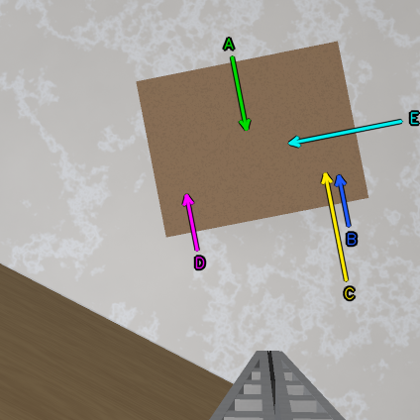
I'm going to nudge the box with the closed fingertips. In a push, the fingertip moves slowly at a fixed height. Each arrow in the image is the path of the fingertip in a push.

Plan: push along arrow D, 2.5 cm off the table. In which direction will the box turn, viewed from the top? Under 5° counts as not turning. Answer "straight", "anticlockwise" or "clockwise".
clockwise
